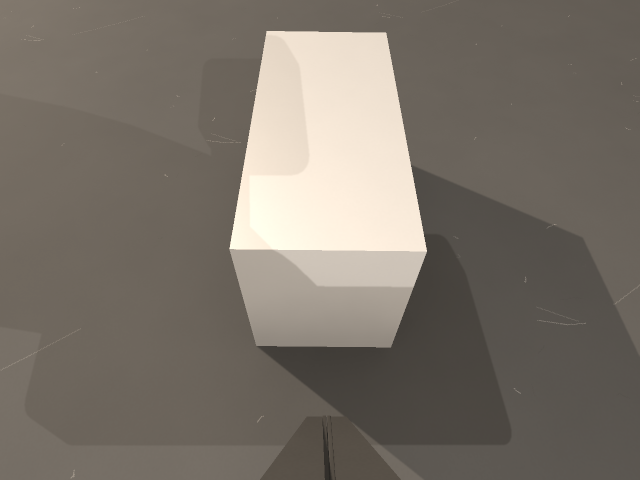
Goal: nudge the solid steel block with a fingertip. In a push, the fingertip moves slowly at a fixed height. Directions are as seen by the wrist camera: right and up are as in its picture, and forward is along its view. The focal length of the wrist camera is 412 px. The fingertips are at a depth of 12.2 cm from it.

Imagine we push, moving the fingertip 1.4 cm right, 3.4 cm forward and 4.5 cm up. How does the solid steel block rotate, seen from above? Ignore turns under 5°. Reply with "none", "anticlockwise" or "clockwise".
anticlockwise

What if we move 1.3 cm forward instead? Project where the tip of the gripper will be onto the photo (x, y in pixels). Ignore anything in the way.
(325, 403)

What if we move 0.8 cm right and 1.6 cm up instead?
(354, 369)

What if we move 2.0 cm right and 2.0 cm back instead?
(407, 456)
